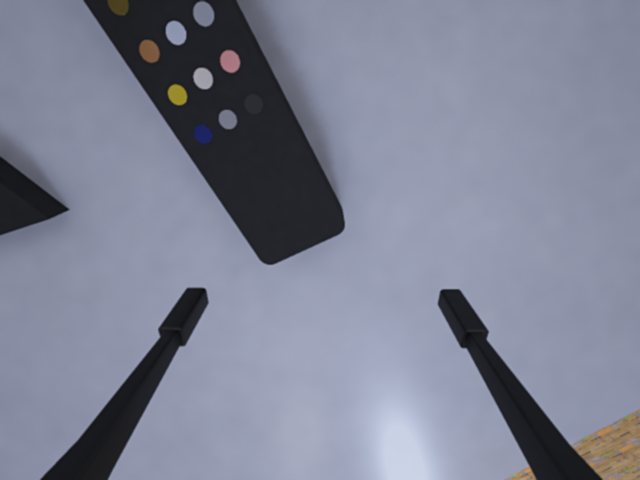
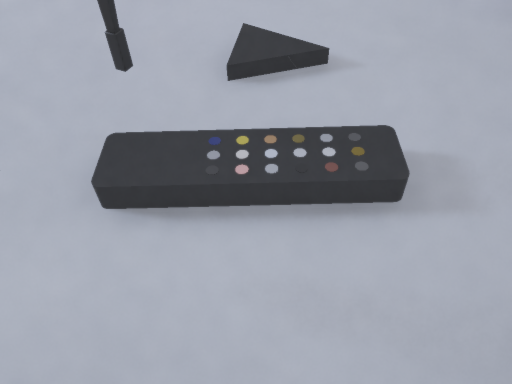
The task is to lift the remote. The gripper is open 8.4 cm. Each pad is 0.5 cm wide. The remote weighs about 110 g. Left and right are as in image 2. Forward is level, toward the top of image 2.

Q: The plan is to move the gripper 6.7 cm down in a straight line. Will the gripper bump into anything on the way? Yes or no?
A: Yes
